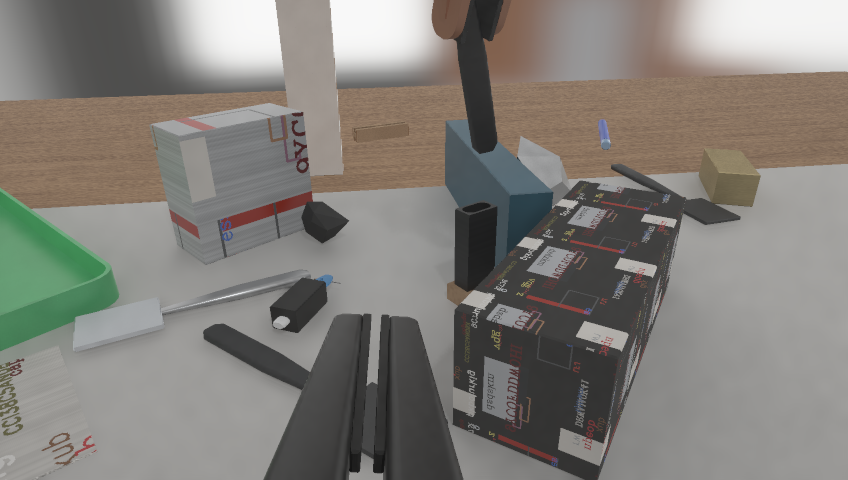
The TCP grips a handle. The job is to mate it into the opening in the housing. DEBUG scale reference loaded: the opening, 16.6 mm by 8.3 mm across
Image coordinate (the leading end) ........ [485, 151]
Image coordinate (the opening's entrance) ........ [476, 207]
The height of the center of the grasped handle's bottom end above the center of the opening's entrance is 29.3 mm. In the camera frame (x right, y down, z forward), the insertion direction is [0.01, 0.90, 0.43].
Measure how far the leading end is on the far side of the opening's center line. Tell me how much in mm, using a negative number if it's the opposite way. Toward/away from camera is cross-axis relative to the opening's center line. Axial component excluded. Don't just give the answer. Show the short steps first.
Leading end at [485, 151], opening at [476, 207]
Gap along the axis ≈ 29.3 mm
Pushed straight in, it lands at [483, 207]
Its miss has a component of 0.6 px further from the camera
Scale that way ≈ 0.74 px/mm
Offset = 0.6 / 0.74 = 0.8 mm
So: 0.8
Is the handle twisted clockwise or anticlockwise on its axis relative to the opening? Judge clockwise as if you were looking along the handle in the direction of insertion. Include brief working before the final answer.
Across its leading end, its midline runs from [478, 153] to [493, 149]
Matched to the opening, that would run from [480, 154] to [491, 148]
So it's rolled about 31° clockwise
So: Clockwise
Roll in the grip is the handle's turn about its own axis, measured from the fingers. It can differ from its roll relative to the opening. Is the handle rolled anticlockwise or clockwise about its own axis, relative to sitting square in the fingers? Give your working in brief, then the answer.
Across its leading end, its midline runs from [478, 153] to [493, 149]
Square in the fingers, that would run from [480, 154] to [491, 148]
So it's rolled about 30° clockwise
So: Clockwise
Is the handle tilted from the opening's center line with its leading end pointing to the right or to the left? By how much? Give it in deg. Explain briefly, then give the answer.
Leading end at [485, 151]
50 mm back along its center line: [471, 49]
If it were straight, that would be at [490, 42]
The difference has a component of 18.5 px to the left
At about 2.28 px/mm, that's 18.5 / 2.28 = 8.1 mm
Its tail end leans asin(8.1 / 50) = 9° that way, so its leading end points to the right
So: Right, 9°
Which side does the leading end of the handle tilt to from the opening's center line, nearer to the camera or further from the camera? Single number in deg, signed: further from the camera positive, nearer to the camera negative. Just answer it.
11
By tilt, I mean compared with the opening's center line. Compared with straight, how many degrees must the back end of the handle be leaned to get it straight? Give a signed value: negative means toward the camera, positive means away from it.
+11°
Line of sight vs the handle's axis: 63°
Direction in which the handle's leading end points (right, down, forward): [0.19, 0.80, 0.57]
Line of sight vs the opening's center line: 68°
